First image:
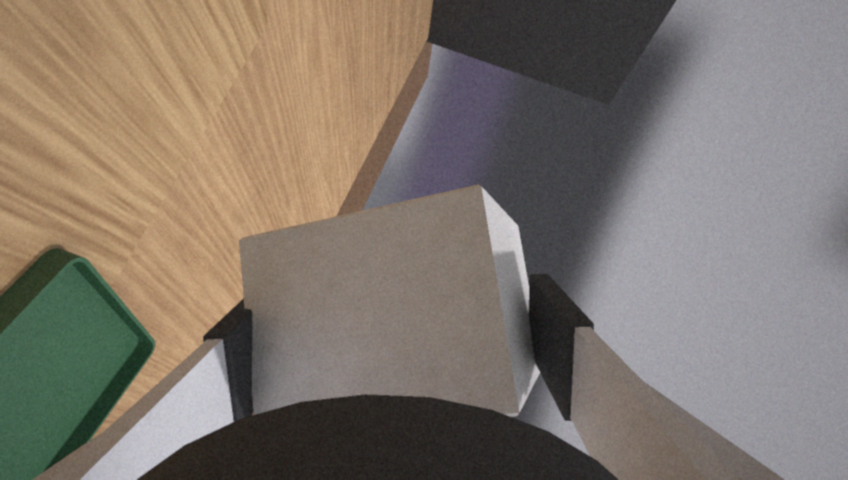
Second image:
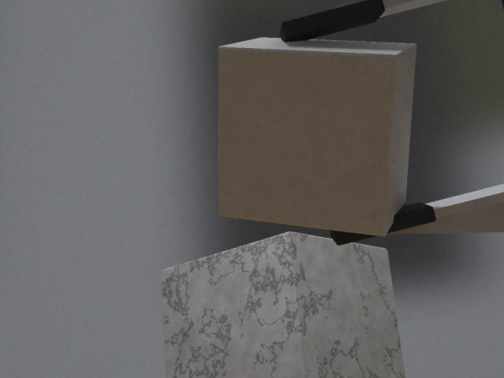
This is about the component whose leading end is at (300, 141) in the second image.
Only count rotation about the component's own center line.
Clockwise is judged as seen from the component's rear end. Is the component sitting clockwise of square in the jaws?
no
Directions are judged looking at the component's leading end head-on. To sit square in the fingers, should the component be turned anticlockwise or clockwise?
anticlockwise
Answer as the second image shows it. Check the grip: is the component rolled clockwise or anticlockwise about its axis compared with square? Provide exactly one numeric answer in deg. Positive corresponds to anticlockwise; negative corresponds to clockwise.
-19
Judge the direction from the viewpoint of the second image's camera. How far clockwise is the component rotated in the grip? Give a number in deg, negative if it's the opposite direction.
19
